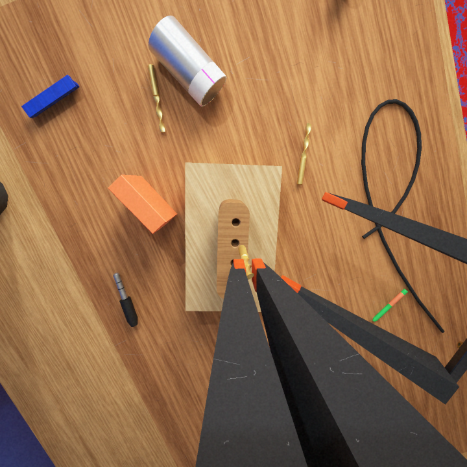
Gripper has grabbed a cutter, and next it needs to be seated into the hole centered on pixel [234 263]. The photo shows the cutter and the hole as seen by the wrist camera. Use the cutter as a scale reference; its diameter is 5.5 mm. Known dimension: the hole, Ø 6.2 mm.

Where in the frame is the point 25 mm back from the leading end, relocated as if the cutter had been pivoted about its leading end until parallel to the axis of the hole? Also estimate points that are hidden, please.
(244, 258)

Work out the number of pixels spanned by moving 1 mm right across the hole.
1.2

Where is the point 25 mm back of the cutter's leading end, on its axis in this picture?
(244, 258)

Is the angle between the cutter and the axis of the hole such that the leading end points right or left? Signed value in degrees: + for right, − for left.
0

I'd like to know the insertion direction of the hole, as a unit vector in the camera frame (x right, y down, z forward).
[-0.04, -0.20, 0.98]

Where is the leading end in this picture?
(242, 248)

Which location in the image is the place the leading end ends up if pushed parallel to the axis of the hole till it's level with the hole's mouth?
(241, 245)

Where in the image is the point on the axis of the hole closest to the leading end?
(234, 267)

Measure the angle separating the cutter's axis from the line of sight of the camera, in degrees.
15

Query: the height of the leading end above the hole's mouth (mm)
9.9

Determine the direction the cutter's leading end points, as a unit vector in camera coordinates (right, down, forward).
[-0.04, -0.20, 0.98]

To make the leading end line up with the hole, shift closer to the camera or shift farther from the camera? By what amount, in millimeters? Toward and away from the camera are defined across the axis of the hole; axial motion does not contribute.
13.9 mm farther
